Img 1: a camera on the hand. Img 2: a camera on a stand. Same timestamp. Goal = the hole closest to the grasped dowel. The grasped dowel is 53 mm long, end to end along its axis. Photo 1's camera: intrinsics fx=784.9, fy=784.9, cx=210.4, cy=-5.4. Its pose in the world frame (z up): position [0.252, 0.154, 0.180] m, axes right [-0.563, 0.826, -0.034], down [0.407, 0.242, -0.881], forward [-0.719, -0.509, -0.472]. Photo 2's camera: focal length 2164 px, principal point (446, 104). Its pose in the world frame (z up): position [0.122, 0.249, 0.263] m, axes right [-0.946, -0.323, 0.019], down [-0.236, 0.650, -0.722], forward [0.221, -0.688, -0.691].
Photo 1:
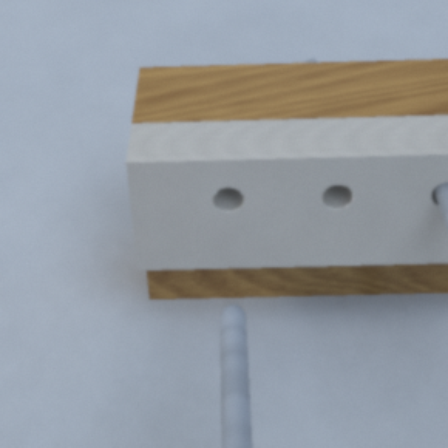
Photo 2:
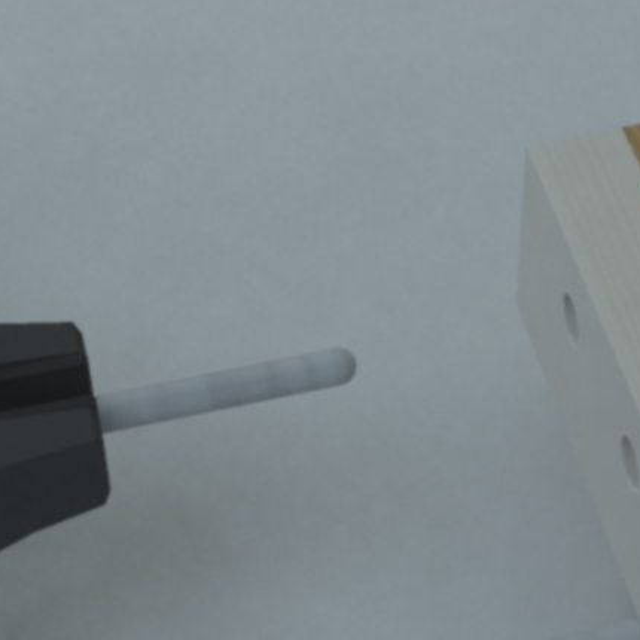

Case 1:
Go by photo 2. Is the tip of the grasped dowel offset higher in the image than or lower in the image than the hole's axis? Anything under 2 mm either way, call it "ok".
ok
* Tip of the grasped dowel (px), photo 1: (232, 307)
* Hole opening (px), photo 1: (228, 200)
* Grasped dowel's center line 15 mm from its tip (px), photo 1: (235, 391)
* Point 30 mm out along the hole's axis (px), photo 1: (231, 332)
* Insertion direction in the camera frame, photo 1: [0.00, -0.47, 0.88]
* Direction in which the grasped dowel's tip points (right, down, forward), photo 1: [0.00, -0.47, 0.88]
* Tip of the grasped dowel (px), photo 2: (355, 363)
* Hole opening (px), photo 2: (570, 319)
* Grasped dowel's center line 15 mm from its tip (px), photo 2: (224, 389)
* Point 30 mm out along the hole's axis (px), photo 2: (314, 370)
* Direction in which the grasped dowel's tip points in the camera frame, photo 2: [0.96, -0.17, 0.21]
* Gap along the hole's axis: 25.3 mm
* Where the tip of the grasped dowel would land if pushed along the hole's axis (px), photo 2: (570, 320)
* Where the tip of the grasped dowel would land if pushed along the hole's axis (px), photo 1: (229, 199)
